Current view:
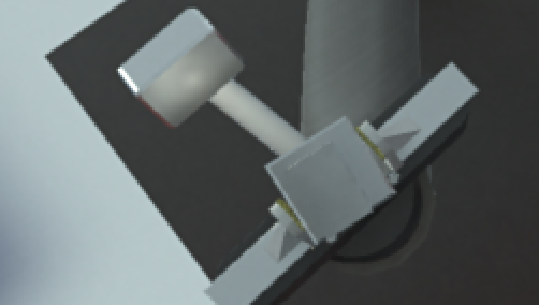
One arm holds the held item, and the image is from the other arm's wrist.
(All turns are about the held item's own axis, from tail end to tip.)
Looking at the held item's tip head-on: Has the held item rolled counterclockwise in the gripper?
no
